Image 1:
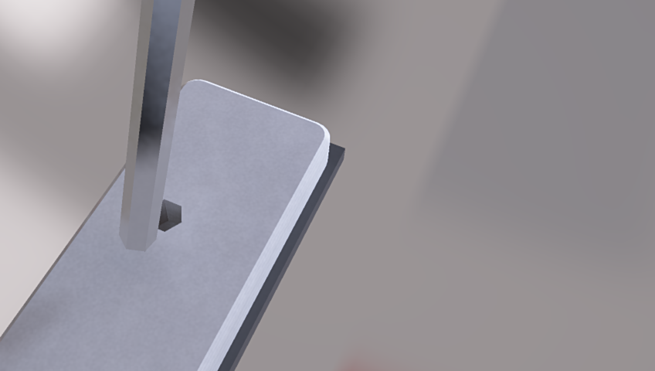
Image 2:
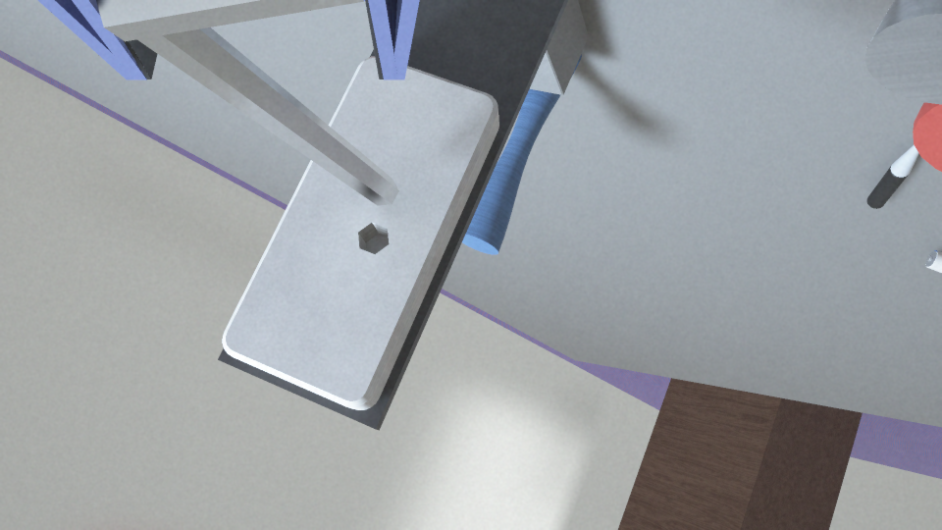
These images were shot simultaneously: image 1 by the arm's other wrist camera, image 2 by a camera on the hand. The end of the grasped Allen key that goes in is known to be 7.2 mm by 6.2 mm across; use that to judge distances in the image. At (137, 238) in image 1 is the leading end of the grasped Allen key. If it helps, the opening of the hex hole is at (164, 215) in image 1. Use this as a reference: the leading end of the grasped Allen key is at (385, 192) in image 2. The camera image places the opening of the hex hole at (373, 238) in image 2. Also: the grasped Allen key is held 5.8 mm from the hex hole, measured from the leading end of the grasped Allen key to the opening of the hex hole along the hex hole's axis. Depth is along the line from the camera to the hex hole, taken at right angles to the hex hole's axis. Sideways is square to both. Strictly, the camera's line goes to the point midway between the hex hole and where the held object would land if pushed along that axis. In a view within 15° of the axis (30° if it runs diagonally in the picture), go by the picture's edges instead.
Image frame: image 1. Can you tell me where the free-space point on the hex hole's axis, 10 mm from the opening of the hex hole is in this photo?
(159, 188)
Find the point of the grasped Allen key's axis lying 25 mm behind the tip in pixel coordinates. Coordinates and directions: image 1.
(148, 156)
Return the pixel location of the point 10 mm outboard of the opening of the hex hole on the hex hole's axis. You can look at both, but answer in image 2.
(364, 224)
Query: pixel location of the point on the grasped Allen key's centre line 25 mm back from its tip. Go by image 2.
(338, 157)
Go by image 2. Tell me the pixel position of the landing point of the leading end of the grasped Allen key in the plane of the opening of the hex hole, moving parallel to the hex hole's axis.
(389, 201)
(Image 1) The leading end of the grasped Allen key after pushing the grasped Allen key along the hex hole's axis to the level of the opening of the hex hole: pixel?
(141, 252)
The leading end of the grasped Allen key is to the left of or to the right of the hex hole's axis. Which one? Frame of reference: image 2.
Right
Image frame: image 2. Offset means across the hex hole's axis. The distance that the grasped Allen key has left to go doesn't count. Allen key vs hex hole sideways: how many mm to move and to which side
7.7 mm, left
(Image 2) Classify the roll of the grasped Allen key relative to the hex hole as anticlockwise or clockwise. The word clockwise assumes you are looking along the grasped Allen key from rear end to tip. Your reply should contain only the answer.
Anticlockwise
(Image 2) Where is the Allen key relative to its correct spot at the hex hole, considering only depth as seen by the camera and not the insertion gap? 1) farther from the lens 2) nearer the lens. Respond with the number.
1
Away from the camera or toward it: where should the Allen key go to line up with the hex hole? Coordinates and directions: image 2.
Toward it
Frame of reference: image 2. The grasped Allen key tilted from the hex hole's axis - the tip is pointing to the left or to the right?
Right
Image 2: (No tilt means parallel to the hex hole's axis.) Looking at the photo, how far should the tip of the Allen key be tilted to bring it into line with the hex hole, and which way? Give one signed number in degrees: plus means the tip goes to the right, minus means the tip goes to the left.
-12°
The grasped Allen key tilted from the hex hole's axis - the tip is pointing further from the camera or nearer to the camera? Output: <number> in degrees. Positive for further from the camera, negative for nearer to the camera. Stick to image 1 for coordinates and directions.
-1
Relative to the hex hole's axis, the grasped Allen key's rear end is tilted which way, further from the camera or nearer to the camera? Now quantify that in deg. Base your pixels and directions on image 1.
1° further
